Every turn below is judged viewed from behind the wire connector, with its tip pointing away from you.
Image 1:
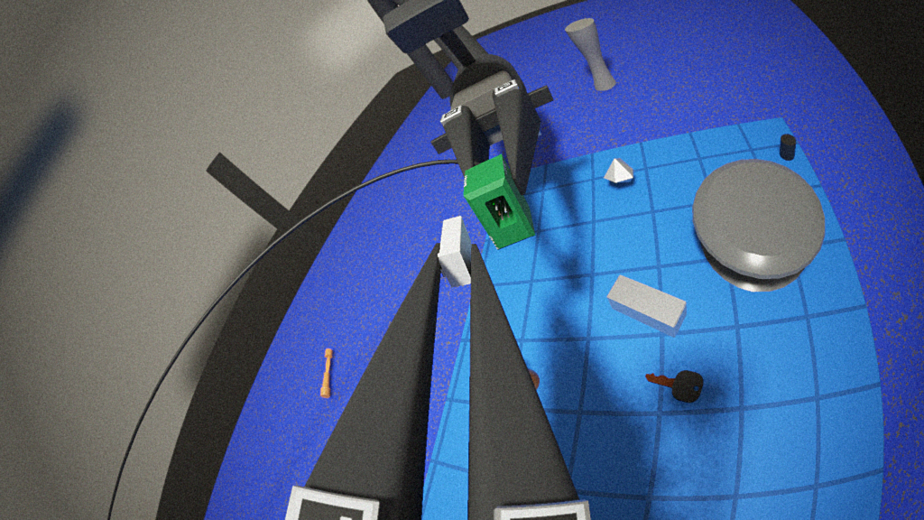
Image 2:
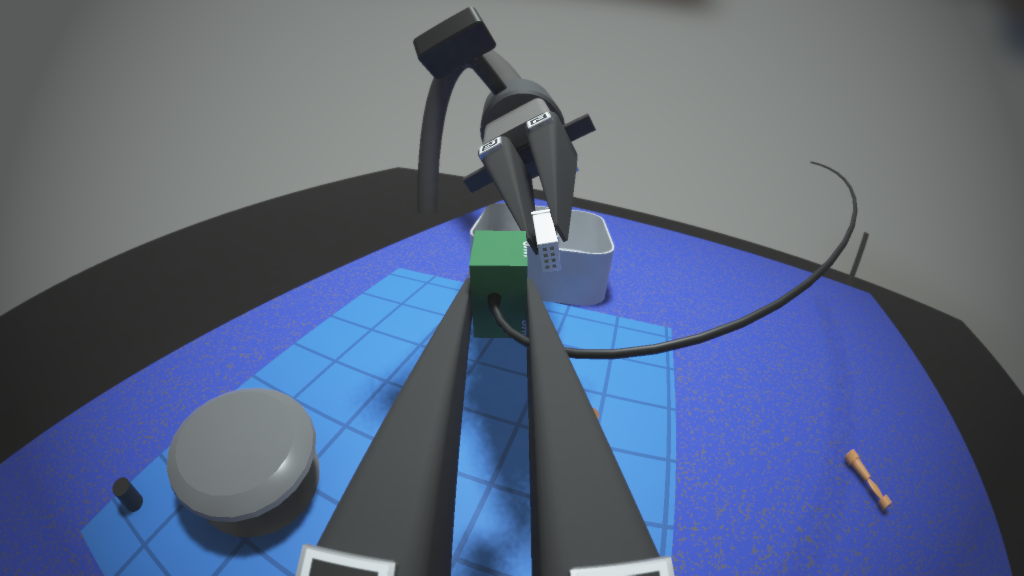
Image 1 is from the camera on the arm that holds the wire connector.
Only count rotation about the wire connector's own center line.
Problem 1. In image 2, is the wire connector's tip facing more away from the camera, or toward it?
toward
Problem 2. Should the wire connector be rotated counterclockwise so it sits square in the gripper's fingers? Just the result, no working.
no
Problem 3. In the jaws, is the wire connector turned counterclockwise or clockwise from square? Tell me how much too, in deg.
counterclockwise, 19.1°
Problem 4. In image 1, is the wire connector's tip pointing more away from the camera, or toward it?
away
